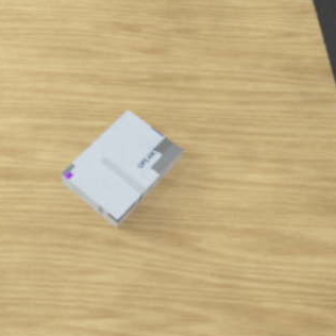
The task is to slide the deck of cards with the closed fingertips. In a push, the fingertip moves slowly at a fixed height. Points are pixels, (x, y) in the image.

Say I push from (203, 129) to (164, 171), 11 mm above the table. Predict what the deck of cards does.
It slides, and turns clockwise by about 20° (seen from above).
